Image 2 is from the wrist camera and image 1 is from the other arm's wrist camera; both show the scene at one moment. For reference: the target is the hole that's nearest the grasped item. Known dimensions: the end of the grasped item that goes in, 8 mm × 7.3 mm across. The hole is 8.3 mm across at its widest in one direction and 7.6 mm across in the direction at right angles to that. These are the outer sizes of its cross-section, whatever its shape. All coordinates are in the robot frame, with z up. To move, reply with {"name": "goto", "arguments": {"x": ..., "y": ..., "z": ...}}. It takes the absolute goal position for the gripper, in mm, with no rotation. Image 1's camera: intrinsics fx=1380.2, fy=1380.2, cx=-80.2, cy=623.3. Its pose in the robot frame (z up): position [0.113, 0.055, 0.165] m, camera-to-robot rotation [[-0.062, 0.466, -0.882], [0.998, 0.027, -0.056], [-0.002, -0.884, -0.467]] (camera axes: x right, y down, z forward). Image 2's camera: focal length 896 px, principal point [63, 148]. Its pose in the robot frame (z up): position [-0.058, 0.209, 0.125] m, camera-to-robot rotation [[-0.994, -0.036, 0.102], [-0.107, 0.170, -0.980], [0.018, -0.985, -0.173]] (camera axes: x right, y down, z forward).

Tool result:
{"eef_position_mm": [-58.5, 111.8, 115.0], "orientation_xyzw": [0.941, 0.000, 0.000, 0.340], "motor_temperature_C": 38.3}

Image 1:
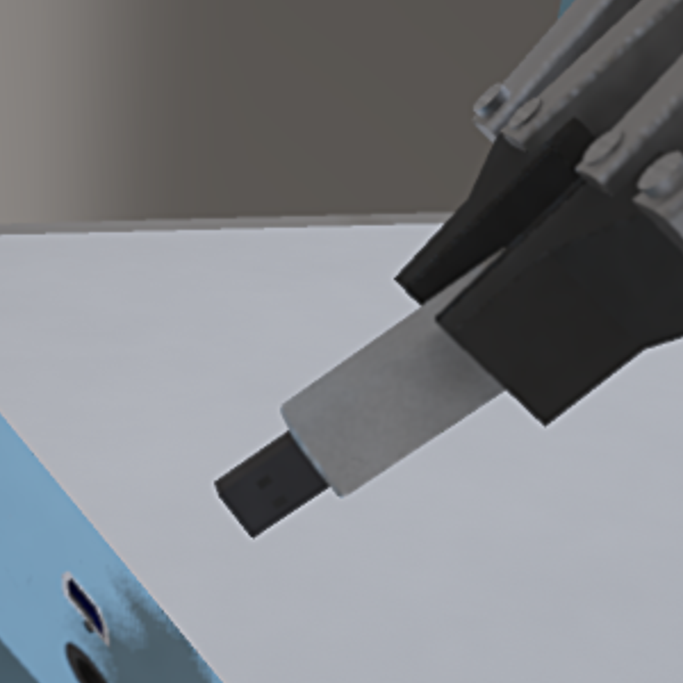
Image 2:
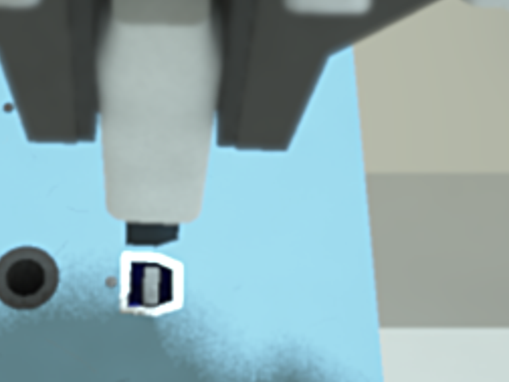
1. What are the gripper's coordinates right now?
[-58.5, 111.8, 115.0]
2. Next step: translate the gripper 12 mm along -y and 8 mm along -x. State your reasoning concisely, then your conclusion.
Now at [-58.5, 111.8, 115.0]
Move by [-8.0, -12.0, 0.0]
x: -58.5 - 8.0 = -66.5
y: 111.8 - 12.0 = 99.8
z: 115.0 + 0.0 = 115.0
So: {"name": "goto", "arguments": {"x": -66.5, "y": 99.8, "z": 115.0}}
